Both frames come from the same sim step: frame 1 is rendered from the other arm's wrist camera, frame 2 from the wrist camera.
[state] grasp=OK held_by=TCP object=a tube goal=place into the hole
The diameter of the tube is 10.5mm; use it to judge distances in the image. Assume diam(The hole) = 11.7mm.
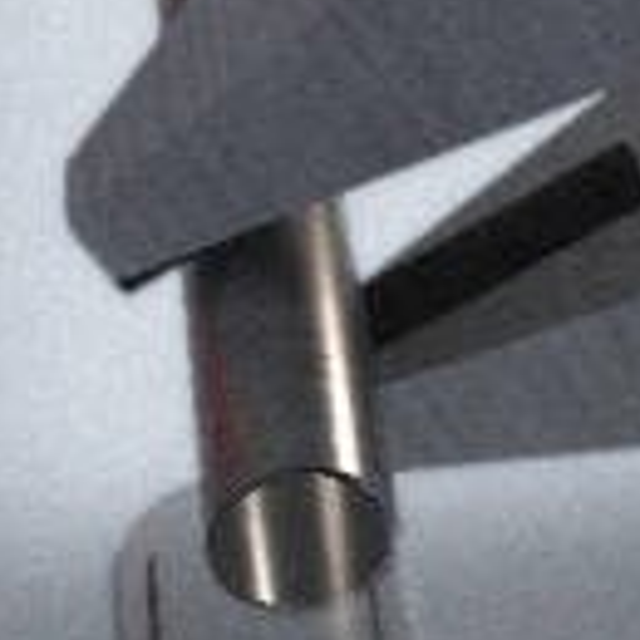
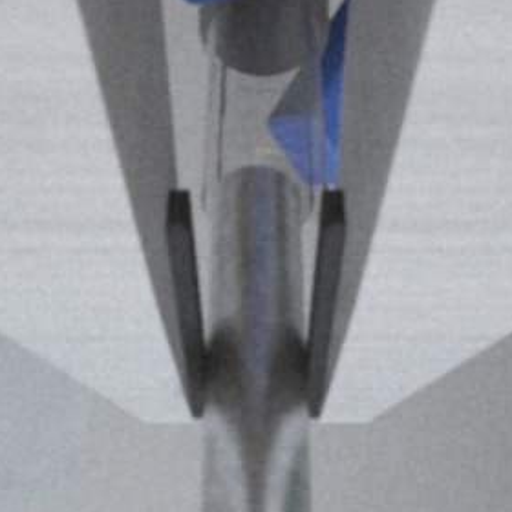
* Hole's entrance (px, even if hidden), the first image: (258, 576)
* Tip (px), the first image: (303, 542)
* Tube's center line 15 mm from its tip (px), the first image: (281, 367)
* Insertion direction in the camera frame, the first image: [0.09, 0.68, -0.73]
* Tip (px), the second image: (256, 201)
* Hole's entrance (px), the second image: (265, 204)
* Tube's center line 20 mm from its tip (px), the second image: (256, 340)
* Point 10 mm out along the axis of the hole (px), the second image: (265, 267)
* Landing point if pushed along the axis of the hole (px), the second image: (256, 189)
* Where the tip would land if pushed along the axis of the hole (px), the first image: (307, 568)
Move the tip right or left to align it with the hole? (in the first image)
Left
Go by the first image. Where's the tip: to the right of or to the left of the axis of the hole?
Right
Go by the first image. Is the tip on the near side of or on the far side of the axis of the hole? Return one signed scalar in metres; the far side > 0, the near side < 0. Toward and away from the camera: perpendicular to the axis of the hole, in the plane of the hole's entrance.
0.000
